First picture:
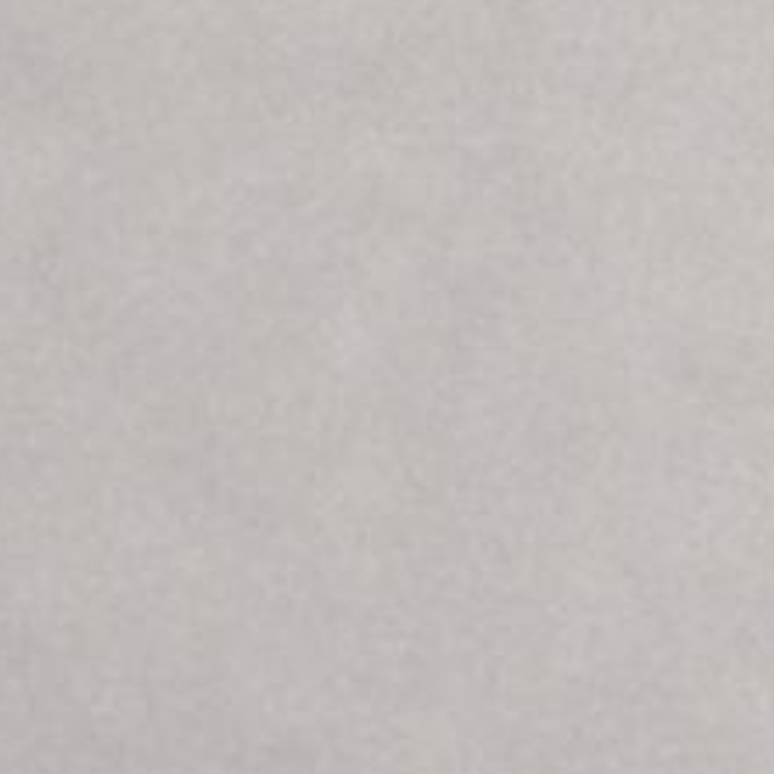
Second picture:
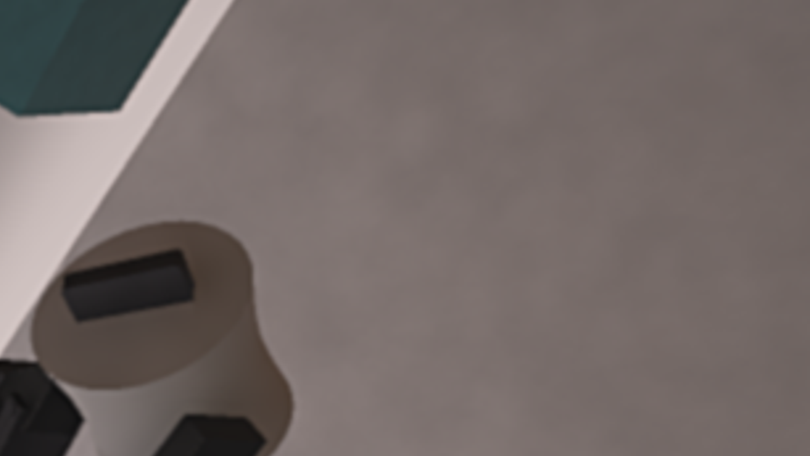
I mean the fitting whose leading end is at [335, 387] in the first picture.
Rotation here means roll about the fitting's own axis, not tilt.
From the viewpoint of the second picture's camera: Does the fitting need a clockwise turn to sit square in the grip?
no
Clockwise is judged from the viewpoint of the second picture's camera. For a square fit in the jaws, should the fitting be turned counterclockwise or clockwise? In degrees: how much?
counterclockwise, 32 degrees
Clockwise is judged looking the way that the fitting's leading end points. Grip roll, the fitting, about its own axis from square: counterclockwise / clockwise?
counterclockwise
